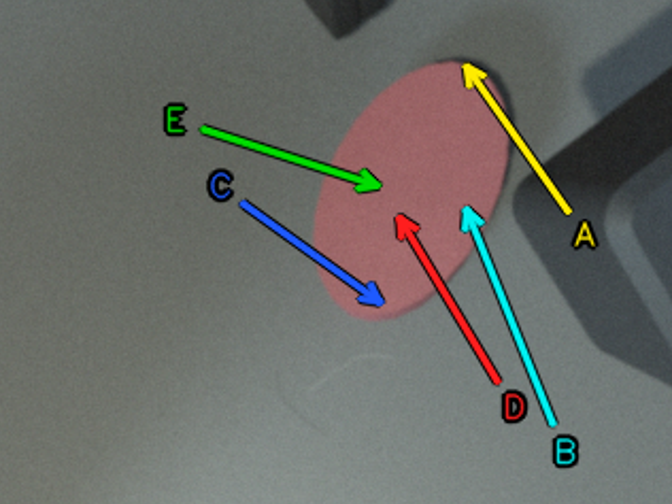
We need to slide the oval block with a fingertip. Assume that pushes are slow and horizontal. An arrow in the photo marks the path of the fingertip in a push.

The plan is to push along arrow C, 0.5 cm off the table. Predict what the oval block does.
It slides, and turns counterclockwise by about 35° (seen from above).
